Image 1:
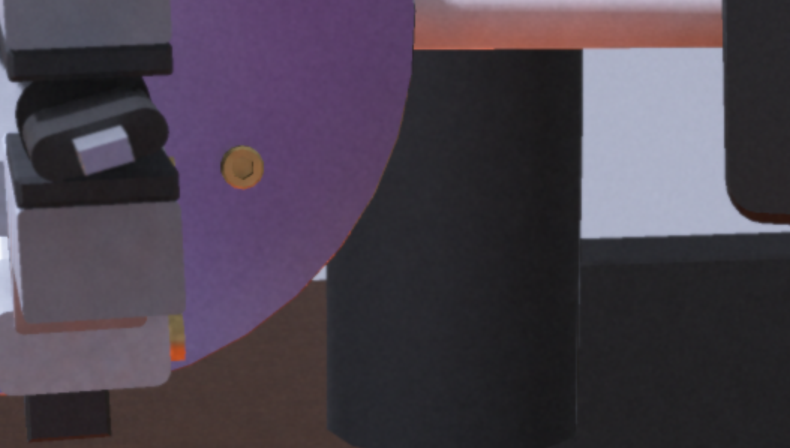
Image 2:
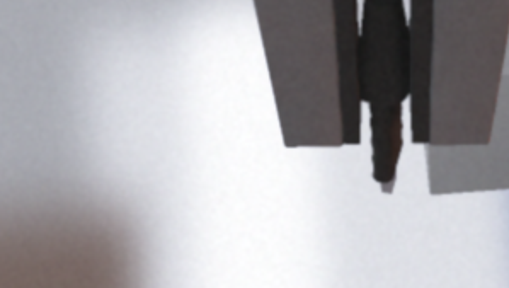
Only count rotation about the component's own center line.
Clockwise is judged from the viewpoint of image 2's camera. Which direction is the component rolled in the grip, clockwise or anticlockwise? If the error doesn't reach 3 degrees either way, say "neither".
clockwise
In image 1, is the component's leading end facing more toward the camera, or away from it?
toward
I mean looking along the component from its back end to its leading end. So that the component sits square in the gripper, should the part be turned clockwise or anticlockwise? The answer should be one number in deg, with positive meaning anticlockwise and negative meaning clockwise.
+14
